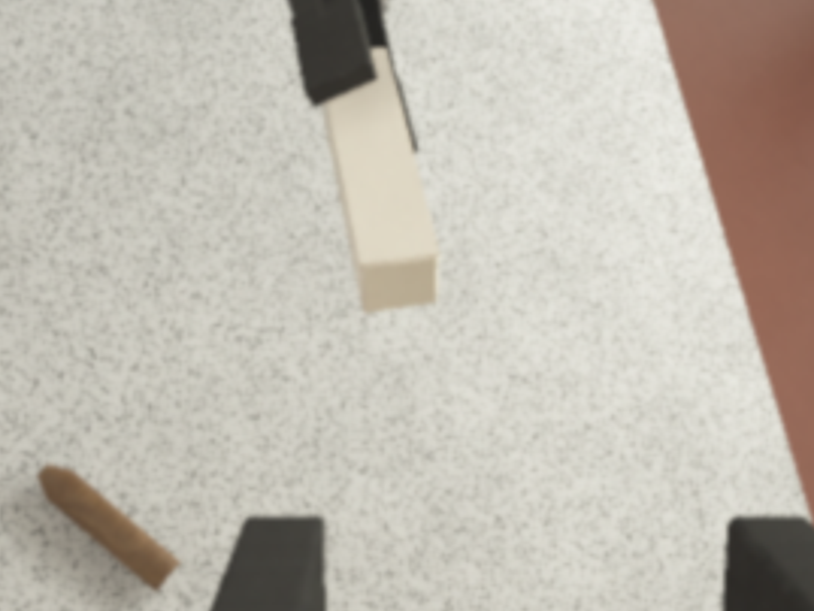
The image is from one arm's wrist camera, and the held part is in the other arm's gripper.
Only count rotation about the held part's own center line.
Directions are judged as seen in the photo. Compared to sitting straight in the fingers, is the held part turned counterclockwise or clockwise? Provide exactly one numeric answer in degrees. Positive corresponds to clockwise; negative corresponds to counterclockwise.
+22

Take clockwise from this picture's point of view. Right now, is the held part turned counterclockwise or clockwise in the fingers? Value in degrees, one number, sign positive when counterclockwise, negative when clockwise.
-22

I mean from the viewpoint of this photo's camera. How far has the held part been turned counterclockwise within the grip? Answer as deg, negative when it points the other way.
-22

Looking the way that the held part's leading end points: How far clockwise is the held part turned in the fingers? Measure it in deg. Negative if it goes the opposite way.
-22
